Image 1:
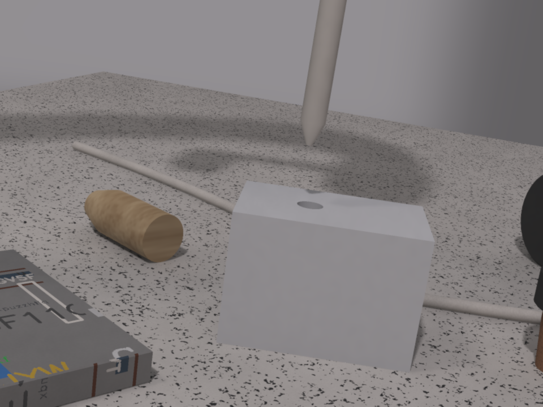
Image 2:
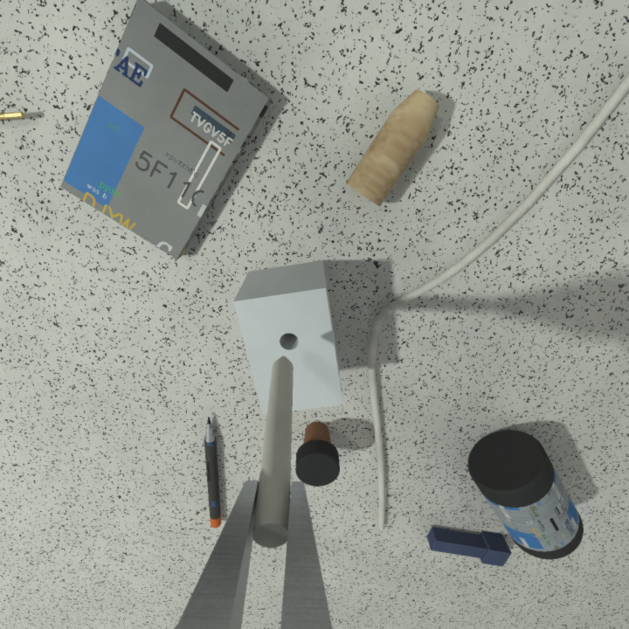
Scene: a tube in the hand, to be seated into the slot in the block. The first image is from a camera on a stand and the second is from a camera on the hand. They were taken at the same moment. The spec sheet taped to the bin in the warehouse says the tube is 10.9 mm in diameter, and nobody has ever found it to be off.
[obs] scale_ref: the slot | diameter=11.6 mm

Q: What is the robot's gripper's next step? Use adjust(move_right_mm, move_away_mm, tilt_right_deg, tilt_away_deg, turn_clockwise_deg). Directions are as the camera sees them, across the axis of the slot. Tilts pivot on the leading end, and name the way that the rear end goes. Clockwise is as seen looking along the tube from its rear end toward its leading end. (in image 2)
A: adjust(2.0, 3.8, -2, -1, 0)
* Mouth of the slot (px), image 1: (310, 205)
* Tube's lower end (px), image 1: (309, 144)
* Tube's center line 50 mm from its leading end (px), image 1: (328, 27)
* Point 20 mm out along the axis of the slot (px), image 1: (316, 160)
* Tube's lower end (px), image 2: (283, 357)
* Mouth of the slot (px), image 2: (289, 341)
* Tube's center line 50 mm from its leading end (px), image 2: (279, 419)
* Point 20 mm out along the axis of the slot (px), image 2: (287, 358)
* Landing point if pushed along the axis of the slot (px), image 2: (286, 335)
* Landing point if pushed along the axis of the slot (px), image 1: (300, 204)
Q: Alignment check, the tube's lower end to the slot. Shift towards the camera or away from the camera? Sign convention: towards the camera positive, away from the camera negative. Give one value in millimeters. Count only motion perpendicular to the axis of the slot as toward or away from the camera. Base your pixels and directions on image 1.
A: -0.7
